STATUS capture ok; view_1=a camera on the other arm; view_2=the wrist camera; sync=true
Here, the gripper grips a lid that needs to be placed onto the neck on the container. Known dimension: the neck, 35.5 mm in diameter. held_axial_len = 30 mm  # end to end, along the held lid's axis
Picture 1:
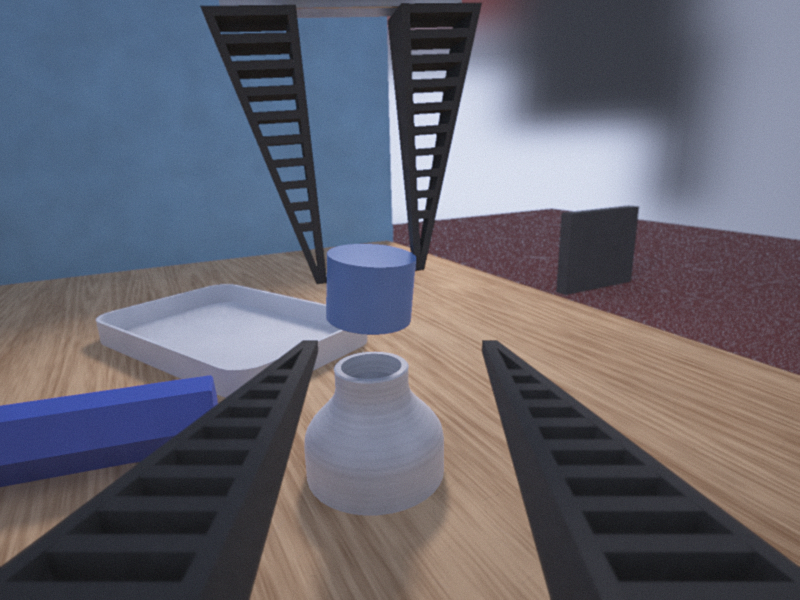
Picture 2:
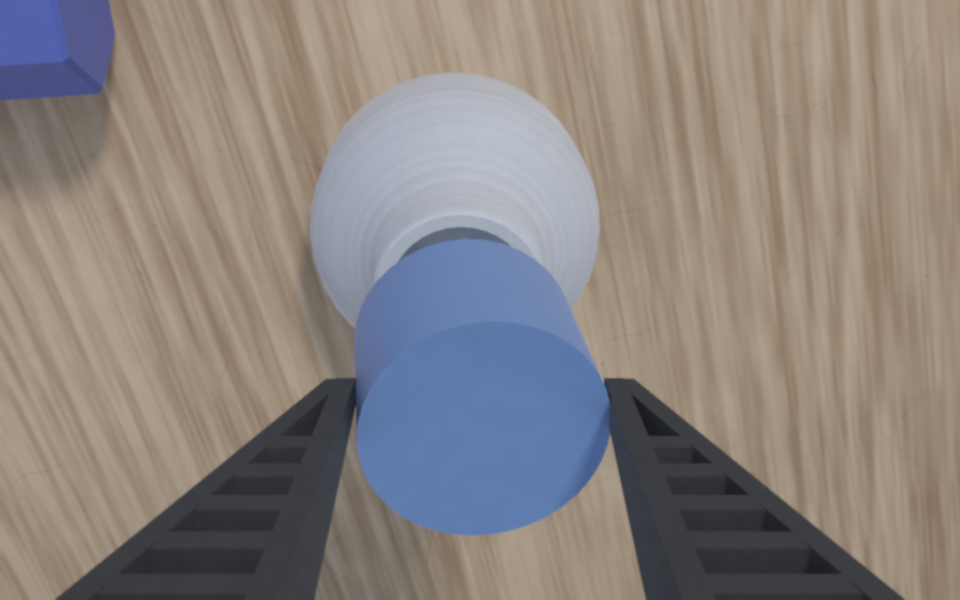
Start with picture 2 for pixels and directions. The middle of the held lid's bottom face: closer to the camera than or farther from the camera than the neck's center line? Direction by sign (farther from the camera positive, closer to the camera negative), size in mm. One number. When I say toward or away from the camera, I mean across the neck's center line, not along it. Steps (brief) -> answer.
Picture 2: leading end at (464, 338), neck at (460, 294)
Picture 1: leading end at (368, 317), neck at (371, 365)
Let g be the gap along the axis, d the offset away from picture 2's camera, and s the offset to the right in picture 2
s ≈ 0.0 mm
In picture 2 it looks 8.0 mm out along the axis: 0.39 g + 0.92 d = 8.0
In picture 1 it looks 22.1 mm out along the axis: 0.91 g - 0.4 d + 0.1 s = 22.1
Solving: g = 23.7 mm, d = -1.3 mm
Answer: -1.3
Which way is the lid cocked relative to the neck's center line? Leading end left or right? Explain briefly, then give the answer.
Leading end at (464, 338)
30 mm back along its center line: (485, 433)
If it were straight, that would be at (470, 421)
The difference has a component of 14.0 px right
At about 6.48 px/mm, that's 14.0 / 6.48 = 2.2 mm
Its back end leans asin(2.2 / 30) = 4° that way, so its leading end points left
Answer: left
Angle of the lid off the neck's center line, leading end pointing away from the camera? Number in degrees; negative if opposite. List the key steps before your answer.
If it were straight, the lid would be seen about 25° from end-on
It's seen about 30° from end-on
Its back end leans 30 - 25 = 5° farther from the camera, so its leading end points closer to the camera
Answer: -5
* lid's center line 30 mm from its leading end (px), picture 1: (371, 255)
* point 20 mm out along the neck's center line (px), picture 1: (369, 326)
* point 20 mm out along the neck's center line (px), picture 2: (463, 336)
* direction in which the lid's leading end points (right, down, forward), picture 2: [-0.12, -0.45, 0.88]
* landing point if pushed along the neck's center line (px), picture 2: (460, 289)
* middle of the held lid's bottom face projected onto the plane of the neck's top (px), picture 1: (370, 364)
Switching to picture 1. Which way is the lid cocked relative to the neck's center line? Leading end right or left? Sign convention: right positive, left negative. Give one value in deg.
-5
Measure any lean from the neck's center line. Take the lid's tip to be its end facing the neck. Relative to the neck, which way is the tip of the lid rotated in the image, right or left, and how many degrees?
Left, 5 degrees
